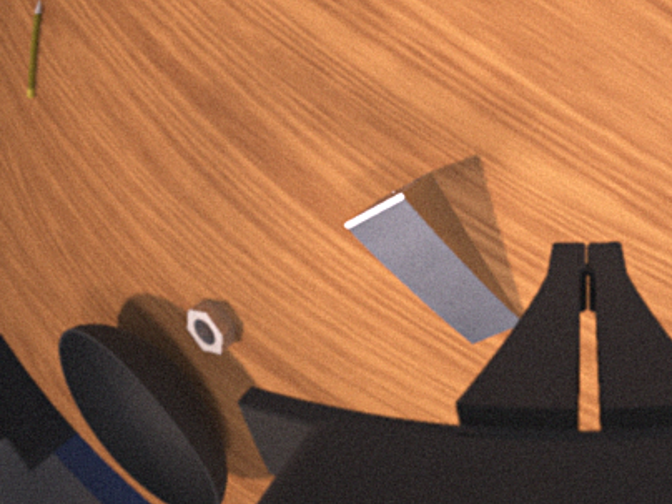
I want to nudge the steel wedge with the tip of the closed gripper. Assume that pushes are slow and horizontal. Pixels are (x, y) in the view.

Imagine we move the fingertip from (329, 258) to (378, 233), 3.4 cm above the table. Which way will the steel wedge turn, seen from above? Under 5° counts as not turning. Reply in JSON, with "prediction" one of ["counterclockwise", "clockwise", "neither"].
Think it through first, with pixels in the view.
In the view, it goes mostly right.
The center of mass is at (430, 250). Projected to the push's height, it's at (418, 266).
The push's line passes above the center of mass.
Pushing right, above the center of mass, turns it clockwise.
Answer: {"prediction": "clockwise"}
